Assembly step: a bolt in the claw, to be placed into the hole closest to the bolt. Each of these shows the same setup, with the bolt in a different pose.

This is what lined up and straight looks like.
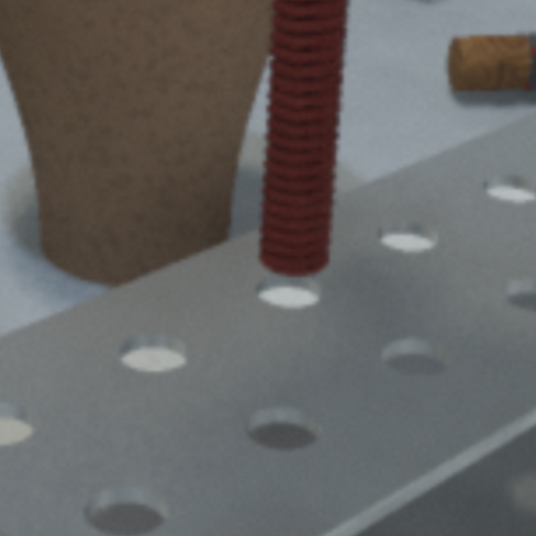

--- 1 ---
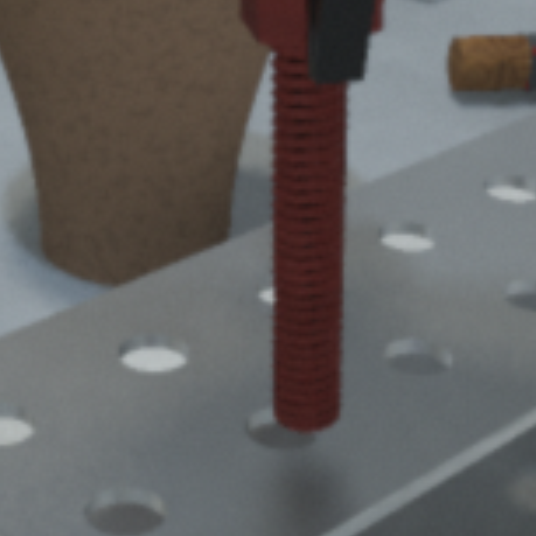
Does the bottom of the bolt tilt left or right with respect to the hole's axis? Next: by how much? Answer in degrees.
right, 3 deg
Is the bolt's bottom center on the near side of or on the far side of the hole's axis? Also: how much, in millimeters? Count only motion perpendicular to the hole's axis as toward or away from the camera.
near side, 3.5 mm
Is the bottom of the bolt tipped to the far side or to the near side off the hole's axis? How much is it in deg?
far side, 1 deg
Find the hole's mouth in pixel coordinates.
(282, 428)
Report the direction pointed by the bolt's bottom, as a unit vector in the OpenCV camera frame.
[0.00, 0.78, 0.63]

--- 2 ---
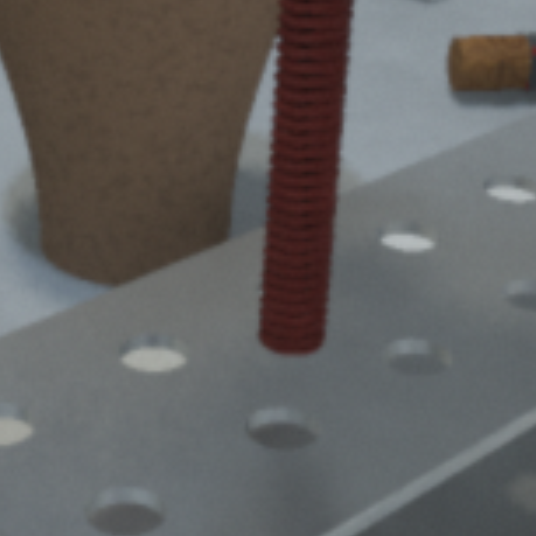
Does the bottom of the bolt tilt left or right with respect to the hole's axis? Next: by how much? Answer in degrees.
0 deg
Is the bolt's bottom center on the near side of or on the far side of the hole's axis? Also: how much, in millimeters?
far side, 2.4 mm
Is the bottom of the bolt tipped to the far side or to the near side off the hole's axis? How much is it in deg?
near side, 1 deg
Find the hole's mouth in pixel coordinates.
(282, 428)
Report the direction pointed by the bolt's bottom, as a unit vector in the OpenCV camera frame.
[-0.06, 0.80, 0.60]

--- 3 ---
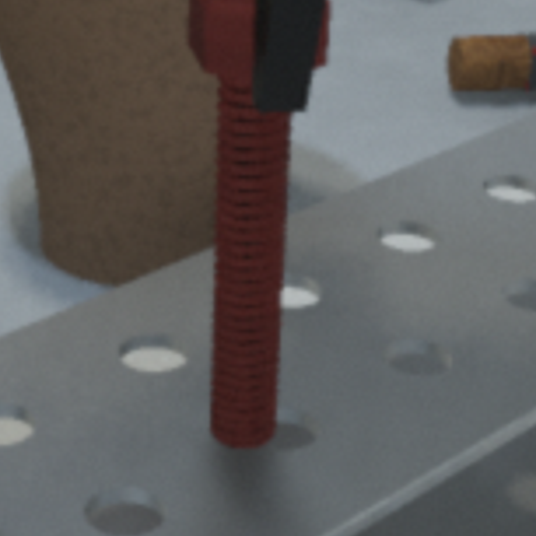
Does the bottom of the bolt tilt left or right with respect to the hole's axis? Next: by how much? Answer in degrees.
0 deg
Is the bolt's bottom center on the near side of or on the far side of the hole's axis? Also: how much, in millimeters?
near side, 1.5 mm
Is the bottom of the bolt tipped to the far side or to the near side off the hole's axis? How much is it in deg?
far side, 1 deg
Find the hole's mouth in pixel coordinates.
(282, 428)
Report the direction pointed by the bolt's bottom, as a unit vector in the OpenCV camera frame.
[-0.04, 0.77, 0.63]

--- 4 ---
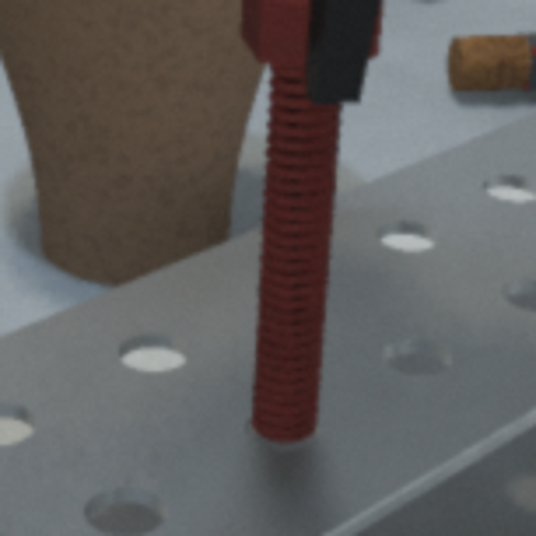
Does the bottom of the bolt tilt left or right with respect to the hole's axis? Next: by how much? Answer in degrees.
0 deg
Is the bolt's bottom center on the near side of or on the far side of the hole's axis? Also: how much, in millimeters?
near side, 0.5 mm
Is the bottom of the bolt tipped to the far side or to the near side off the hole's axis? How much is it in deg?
0 deg
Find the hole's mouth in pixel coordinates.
(282, 428)
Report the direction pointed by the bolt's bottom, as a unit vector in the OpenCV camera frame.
[-0.05, 0.79, 0.61]

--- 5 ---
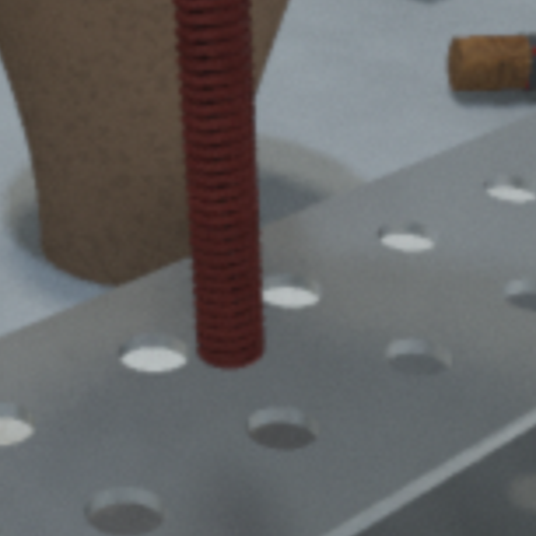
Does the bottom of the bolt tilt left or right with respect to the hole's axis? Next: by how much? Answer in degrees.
right, 5 deg
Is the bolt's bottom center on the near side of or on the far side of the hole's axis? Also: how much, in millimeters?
near side, 1.4 mm
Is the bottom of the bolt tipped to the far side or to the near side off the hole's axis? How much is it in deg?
far side, 1 deg
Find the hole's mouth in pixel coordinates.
(282, 428)
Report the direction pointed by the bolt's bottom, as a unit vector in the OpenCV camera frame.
[0.03, 0.79, 0.62]

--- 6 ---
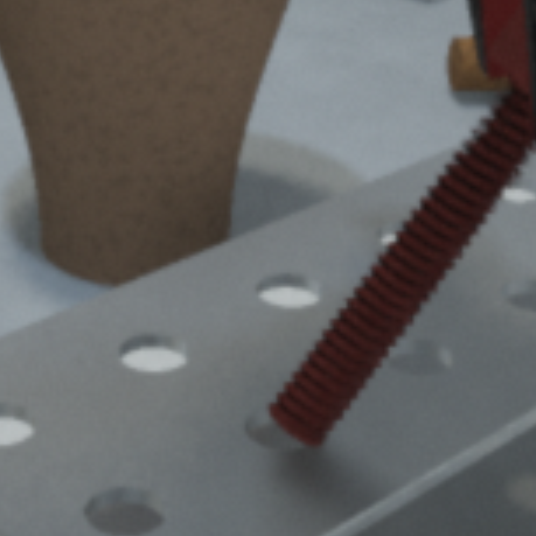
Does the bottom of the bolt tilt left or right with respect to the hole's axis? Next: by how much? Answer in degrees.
left, 31 deg
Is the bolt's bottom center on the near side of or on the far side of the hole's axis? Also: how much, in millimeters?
near side, 2.9 mm
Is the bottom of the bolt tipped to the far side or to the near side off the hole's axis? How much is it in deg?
near side, 15 deg
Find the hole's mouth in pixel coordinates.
(282, 428)
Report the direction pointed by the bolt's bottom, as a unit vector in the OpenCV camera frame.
[-0.57, 0.75, 0.33]

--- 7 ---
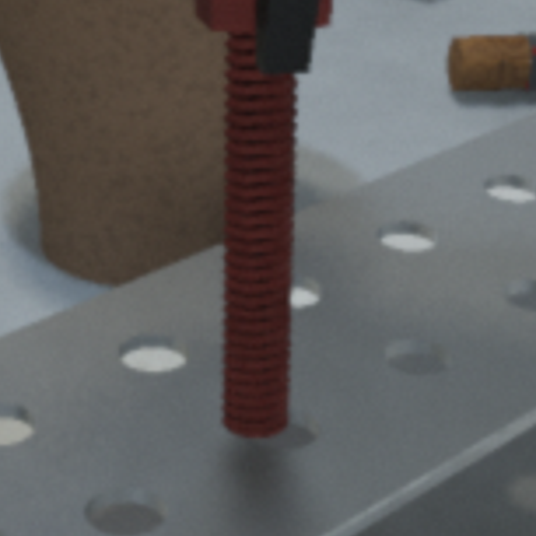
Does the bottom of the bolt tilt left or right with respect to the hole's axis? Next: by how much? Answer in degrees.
right, 2 deg
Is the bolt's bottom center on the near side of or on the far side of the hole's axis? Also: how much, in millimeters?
near side, 2.9 mm
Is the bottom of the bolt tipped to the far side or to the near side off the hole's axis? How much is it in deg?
near side, 7 deg
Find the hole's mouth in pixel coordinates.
(282, 428)
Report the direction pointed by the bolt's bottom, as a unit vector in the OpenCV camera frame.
[-0.02, 0.86, 0.51]
